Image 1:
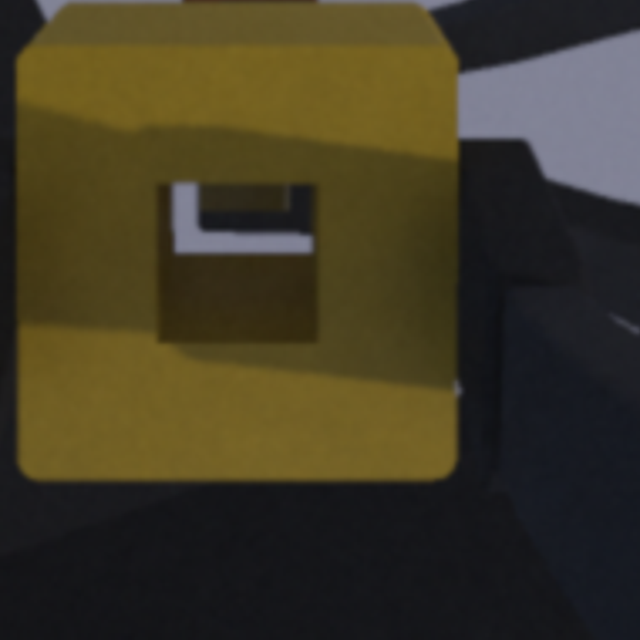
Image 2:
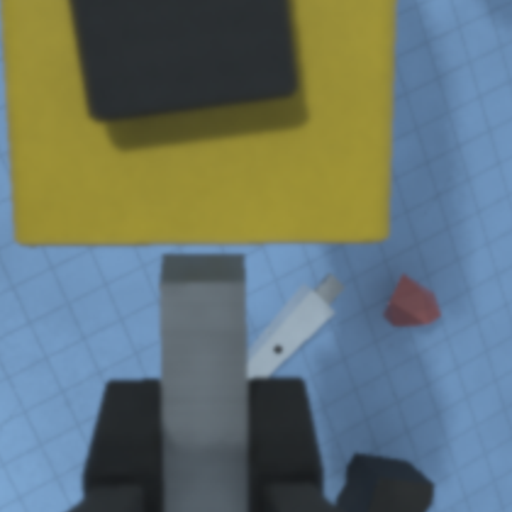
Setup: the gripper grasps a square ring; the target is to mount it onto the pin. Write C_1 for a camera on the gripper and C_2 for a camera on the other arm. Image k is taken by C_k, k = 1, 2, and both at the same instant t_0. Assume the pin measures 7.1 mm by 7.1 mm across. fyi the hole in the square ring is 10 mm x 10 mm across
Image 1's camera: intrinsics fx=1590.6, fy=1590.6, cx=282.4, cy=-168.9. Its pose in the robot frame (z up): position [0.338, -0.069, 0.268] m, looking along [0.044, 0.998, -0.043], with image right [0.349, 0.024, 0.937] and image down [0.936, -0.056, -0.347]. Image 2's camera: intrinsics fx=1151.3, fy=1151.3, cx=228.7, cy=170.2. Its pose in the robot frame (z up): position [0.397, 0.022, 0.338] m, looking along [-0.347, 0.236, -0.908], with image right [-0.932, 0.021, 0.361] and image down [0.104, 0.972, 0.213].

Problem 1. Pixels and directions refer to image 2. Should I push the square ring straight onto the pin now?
Yes. It's lined up and straight, so slide it straight on.

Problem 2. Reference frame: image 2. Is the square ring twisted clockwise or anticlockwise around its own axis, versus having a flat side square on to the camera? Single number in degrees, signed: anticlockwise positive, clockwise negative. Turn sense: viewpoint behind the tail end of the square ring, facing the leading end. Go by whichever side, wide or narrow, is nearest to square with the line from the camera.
-1
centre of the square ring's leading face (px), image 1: (242, 185)
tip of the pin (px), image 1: (244, 164)
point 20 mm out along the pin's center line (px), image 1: (239, 242)
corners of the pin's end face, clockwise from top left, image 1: (197, 118), (290, 118), (290, 210), (197, 210)
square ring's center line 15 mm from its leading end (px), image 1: (238, 248)
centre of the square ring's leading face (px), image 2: (203, 192)
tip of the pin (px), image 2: (203, 267)
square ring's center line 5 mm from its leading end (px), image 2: (202, 133)
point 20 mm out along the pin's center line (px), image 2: (199, 31)
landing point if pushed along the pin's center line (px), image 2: (204, 267)
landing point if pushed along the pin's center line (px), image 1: (244, 162)
